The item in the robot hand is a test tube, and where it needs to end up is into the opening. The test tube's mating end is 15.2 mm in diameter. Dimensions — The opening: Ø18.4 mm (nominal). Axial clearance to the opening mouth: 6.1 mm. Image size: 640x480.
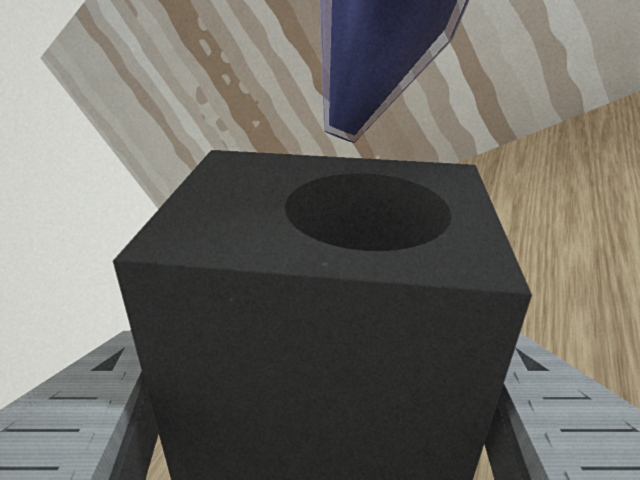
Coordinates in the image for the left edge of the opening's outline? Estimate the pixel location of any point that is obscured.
(285, 202)

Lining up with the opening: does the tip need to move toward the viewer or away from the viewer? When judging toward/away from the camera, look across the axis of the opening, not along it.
toward

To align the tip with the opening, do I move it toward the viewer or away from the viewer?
toward

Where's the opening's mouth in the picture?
(367, 206)

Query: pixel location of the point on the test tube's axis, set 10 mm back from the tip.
(372, 49)

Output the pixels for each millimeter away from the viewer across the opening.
4.1

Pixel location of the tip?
(339, 137)

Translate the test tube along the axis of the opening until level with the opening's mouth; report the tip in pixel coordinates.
(337, 184)

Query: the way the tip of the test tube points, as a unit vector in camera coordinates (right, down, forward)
[-0.35, 0.89, 0.28]

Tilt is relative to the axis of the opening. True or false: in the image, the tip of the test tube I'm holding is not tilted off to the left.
False

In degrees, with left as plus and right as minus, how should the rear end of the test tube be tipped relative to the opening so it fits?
+18.6°

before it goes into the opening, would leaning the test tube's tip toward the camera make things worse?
yes

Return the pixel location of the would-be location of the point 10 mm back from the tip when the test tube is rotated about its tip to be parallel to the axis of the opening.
(342, 43)

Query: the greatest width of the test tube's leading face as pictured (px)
33 px

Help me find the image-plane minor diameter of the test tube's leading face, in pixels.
2 px
